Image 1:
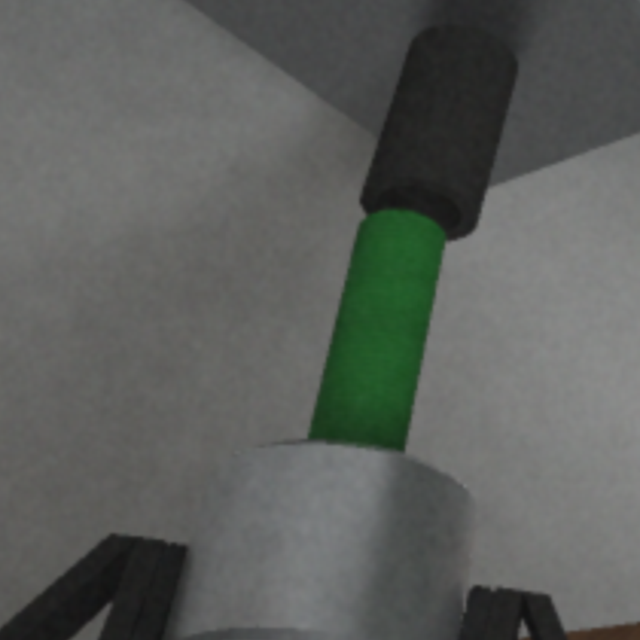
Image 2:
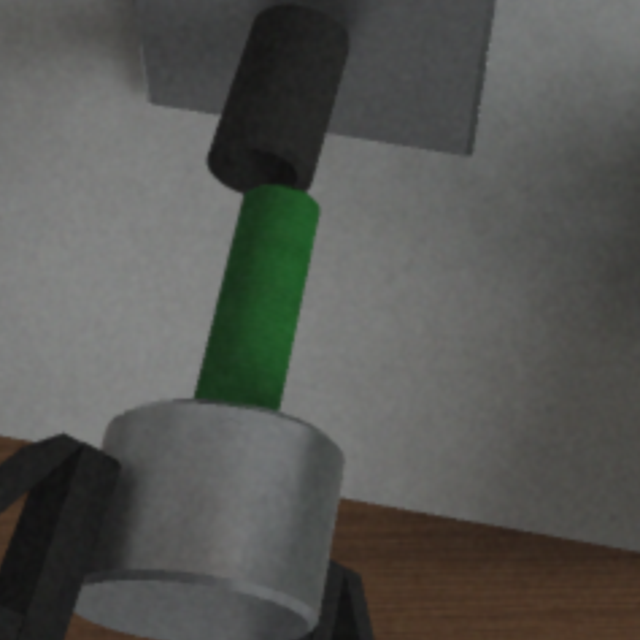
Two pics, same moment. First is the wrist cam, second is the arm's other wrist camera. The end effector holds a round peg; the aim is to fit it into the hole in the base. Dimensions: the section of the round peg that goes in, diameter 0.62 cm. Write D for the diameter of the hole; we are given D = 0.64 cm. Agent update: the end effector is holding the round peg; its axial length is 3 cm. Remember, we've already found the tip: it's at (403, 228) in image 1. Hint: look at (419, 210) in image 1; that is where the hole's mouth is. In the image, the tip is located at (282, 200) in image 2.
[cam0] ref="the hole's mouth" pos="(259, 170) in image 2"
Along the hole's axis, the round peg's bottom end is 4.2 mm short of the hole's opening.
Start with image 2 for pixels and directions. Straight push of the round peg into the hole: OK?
No. Tilt the round peg's tail end 3° to the left and 2° toward the viewer, pivoting on its tip. Shift the round peg 2.5 mm to the left and 3.6 mm away from the viewer. Then push it straight in.
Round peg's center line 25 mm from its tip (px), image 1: (324, 589)
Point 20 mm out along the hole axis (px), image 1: (342, 468)
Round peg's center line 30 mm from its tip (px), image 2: (190, 608)
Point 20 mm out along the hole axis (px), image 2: (188, 401)
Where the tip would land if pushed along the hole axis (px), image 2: (295, 156)
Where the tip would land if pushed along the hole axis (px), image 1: (418, 178)
